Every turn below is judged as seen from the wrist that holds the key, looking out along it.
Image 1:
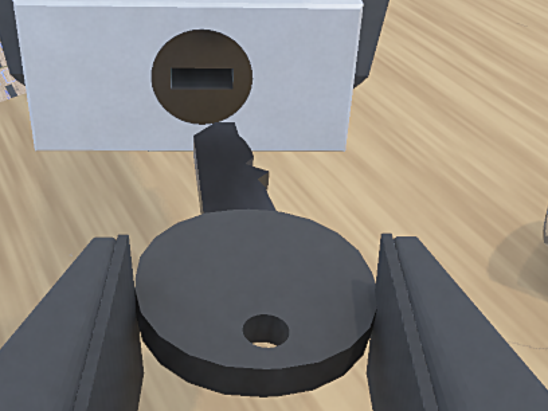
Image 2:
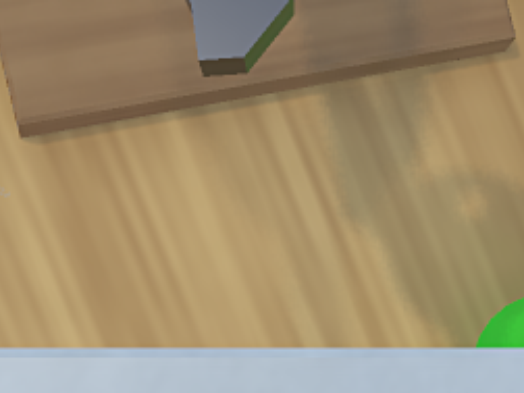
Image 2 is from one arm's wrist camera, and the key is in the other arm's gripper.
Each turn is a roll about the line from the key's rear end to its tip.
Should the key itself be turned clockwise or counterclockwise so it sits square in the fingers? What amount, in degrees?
counterclockwise, 4 deg
